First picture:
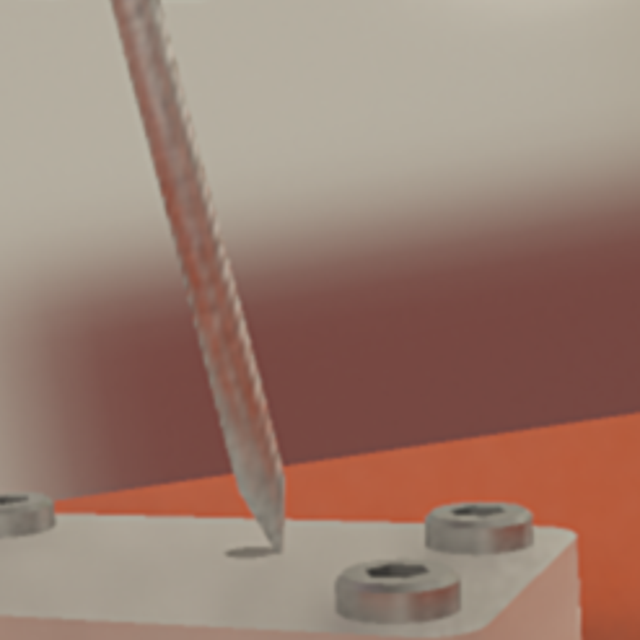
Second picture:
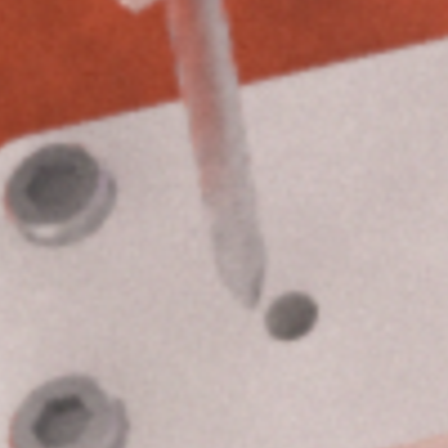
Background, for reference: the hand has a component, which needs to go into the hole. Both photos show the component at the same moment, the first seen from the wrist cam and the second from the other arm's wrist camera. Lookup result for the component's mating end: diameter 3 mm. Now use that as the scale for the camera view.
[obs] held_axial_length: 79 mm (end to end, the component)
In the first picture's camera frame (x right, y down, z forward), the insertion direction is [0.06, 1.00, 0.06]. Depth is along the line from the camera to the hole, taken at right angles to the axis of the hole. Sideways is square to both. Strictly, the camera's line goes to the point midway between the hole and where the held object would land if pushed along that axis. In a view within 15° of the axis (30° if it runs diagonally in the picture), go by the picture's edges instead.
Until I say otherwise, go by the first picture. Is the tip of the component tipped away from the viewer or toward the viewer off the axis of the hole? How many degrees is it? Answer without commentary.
0°
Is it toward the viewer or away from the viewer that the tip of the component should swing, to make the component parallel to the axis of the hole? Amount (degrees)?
0°
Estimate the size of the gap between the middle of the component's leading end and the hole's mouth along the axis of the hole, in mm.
0.2 mm
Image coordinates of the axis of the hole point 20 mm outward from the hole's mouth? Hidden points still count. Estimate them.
(233, 236)
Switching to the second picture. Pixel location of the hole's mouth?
(291, 316)
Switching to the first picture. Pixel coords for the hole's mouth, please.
(250, 552)
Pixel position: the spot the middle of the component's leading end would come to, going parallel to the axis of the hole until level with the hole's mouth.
(280, 556)
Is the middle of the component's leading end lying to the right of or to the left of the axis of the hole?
Right
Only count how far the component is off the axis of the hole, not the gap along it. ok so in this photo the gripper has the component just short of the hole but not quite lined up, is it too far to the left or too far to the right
too far to the right
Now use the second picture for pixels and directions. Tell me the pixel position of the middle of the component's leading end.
(250, 311)
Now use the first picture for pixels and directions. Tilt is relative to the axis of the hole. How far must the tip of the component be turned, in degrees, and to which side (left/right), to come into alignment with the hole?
11 degrees, left
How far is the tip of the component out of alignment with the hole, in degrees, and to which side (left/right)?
11 degrees, right
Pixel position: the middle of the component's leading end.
(280, 553)
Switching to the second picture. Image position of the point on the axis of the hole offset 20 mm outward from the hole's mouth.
(190, 147)
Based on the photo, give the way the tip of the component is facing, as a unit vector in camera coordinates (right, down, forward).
[-0.06, 0.67, 0.74]
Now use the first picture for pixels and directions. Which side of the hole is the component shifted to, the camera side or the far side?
The camera side, 1.7 mm.
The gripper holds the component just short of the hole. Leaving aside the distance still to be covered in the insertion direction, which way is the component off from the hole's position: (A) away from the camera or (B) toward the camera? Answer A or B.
B
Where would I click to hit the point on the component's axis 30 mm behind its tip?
(157, 84)
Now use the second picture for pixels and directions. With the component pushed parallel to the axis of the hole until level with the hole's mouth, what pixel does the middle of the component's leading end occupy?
(251, 312)
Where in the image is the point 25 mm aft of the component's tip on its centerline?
(202, 51)
